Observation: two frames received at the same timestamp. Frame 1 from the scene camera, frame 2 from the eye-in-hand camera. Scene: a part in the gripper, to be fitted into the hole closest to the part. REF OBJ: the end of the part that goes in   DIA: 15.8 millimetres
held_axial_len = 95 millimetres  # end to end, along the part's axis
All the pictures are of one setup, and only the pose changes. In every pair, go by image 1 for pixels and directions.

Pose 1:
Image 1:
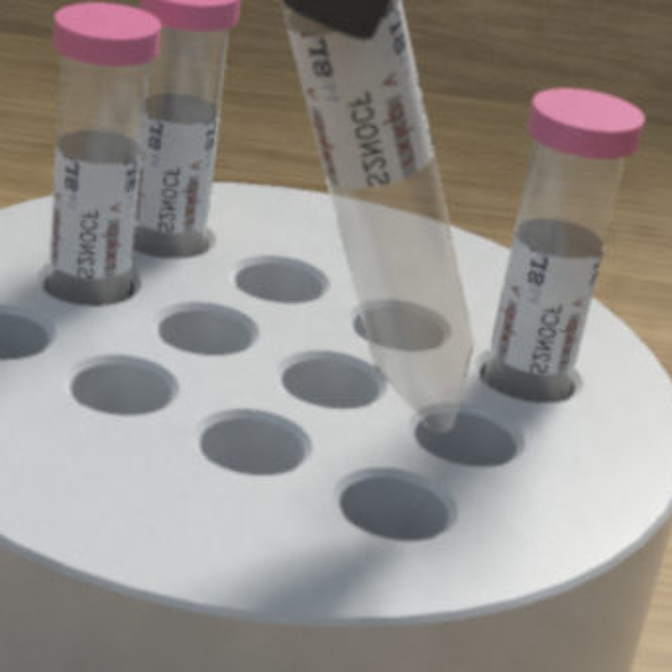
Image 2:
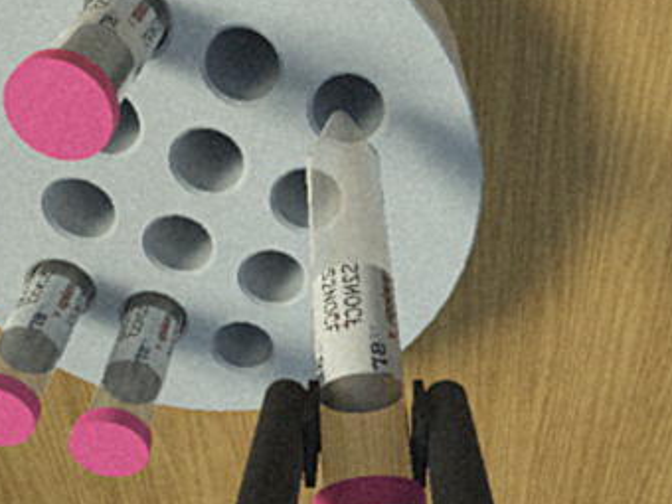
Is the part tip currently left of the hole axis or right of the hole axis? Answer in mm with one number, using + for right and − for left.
5
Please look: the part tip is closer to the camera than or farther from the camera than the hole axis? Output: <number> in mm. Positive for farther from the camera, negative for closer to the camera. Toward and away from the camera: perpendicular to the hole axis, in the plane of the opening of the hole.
2
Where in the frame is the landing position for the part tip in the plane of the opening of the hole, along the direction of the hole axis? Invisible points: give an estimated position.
(425, 503)
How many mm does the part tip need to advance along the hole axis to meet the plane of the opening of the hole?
15 mm

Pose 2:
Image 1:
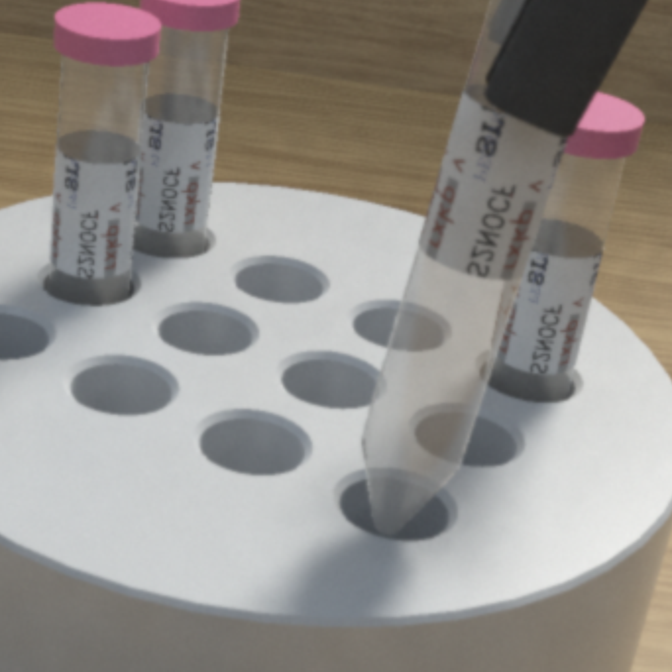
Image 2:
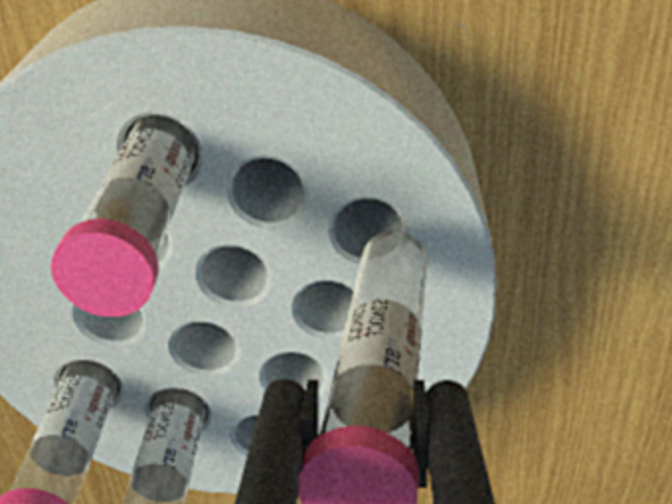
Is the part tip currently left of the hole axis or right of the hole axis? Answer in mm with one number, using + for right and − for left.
-1
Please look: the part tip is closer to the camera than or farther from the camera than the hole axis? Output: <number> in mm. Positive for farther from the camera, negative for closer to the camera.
-8
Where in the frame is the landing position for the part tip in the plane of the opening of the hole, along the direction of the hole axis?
(385, 530)
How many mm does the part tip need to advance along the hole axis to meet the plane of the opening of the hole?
0 mm
